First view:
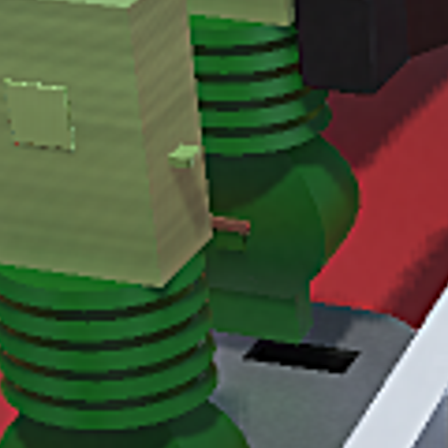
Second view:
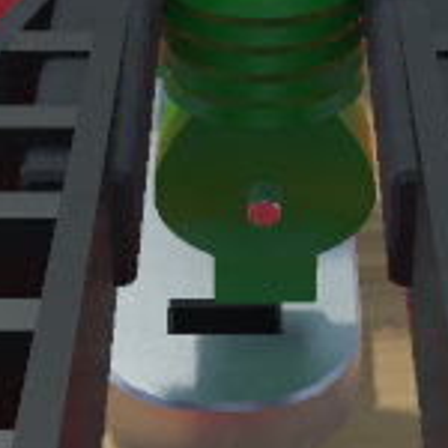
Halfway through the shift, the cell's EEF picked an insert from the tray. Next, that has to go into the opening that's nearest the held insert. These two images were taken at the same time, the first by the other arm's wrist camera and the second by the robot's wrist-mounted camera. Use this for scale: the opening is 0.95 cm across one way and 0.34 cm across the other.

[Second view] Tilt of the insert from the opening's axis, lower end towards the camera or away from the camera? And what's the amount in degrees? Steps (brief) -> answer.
If it were straight, the insert would be seen about 46° from end-on
It's seen about 49° from end-on
Its top leans 49 - 46 = 3° away from the camera, so its lower end points towards the camera
So: 3° towards

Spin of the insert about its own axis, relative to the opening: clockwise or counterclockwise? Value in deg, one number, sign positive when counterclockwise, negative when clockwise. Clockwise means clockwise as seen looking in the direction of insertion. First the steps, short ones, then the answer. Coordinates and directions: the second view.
Across its lower end, its midline runs from [217, 292] to [314, 291]
Matched to the opening, that would run from [217, 292] to [314, 291]
So it's rolled about 0°
So: 0

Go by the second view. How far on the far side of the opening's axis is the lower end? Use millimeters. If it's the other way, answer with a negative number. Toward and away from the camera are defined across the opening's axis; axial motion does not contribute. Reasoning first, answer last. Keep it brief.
The second view: lower end at [265, 292], opening at [225, 316]
The first view: lower end at [262, 329], opening at [301, 355]
Let g be the gap along the axis, d the offset away from the second view's camera, and s the offset to the right in the second view
s ≈ 3.7 mm
In the second view it looks 2.0 mm out along the axis: 0.71 g + 0.7 d - 0.01 s = 2.0
In the first view it looks 2.8 mm out along the axis: 0.86 g - 0.46 d + 0.22 s = 2.8
Solving: g = 2.5 mm, d = 0.4 mm
So: +0.4

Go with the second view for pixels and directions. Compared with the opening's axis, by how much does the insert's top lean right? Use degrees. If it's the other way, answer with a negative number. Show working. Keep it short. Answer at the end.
Lower end at [265, 292]
20 mm back along its center line: [264, 108]
If it were straight, that would be at [265, 114]
The difference has a component of 1.6 px left
At about 11.64 px/mm, that's 1.6 / 11.64 = 0.1 mm
Its top leans asin(0.1 / 20) = 0° that way
So: 0

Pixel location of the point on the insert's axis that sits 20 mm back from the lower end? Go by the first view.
[241, 146]

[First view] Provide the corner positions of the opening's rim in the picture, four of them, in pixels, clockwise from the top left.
[263, 339], [354, 353], [340, 371], [249, 357]

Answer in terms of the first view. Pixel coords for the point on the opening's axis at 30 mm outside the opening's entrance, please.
[276, 69]

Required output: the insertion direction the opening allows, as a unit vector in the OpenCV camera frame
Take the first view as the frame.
[-0.01, 0.87, 0.50]

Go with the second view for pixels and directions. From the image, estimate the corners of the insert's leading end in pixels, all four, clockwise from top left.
[217, 281], [313, 280], [314, 303], [216, 303]

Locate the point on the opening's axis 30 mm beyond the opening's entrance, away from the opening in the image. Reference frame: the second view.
[221, 45]

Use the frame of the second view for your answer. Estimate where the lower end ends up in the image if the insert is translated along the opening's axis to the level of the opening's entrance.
[265, 312]

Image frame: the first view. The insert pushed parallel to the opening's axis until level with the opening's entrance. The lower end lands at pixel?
[264, 351]
